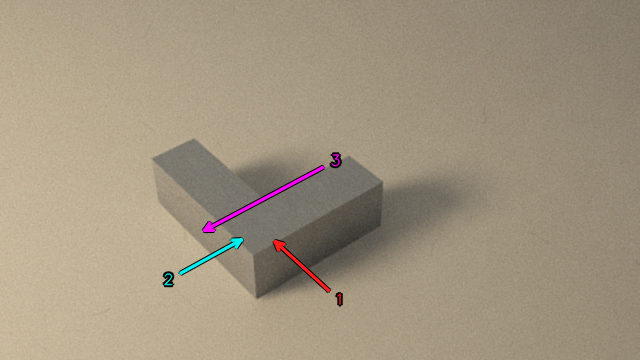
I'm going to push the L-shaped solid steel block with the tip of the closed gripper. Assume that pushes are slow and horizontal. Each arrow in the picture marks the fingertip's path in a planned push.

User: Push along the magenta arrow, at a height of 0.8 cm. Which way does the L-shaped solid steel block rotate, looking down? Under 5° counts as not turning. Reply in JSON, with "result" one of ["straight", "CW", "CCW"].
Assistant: {"result": "CCW"}
